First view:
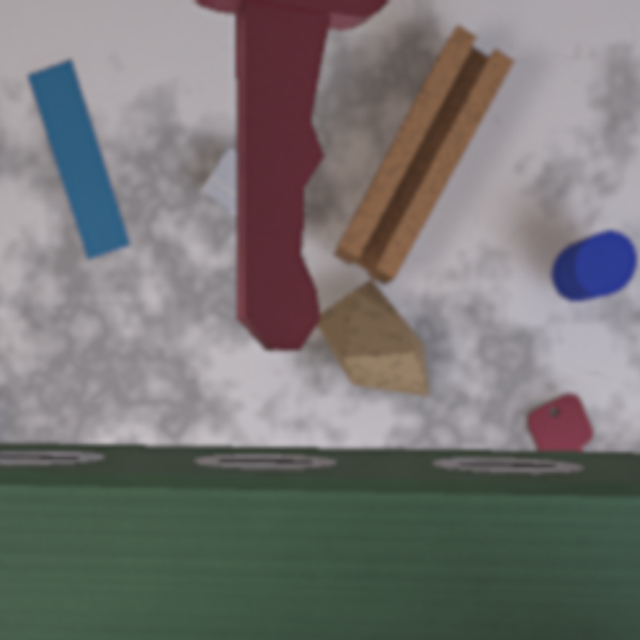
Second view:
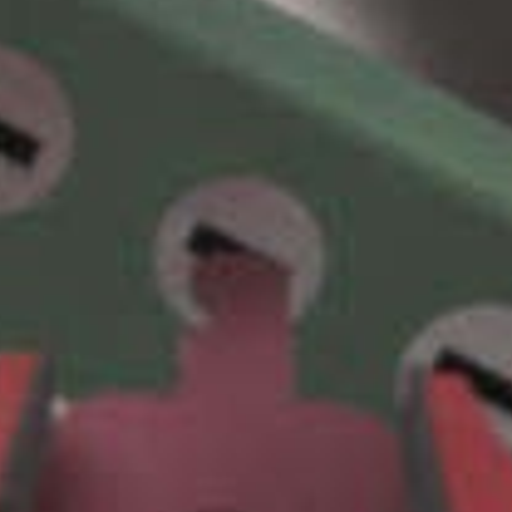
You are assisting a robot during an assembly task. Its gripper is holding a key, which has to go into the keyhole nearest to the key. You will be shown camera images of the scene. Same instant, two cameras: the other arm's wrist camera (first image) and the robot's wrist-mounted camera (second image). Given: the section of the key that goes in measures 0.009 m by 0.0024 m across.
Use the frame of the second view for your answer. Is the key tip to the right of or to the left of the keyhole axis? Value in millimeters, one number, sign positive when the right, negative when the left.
-0.4

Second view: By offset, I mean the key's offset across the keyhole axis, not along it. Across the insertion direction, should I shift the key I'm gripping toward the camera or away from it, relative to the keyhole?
I should shift it away from the camera.

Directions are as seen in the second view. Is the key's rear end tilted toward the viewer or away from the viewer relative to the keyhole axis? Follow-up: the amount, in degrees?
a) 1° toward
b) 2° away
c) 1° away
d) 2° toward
b

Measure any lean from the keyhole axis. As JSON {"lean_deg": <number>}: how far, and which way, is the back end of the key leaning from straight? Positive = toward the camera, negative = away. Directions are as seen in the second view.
{"lean_deg": -2}

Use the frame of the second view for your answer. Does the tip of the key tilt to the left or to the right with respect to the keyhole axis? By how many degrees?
0°

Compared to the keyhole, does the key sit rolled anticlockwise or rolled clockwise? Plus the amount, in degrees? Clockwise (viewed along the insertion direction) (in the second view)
anticlockwise, 25°

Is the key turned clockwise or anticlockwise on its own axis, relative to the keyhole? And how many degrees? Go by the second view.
anticlockwise, 25°
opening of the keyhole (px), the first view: [265, 461]
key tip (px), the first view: [283, 351]
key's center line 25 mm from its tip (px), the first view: [285, 66]
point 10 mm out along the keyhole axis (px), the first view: [267, 362]
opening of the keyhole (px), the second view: [238, 259]
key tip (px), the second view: [233, 266]
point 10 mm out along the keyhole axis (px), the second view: [237, 297]
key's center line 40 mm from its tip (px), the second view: [221, 498]
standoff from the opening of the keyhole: 11.0 mm
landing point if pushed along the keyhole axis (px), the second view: [235, 226]
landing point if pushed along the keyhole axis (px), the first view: [280, 464]
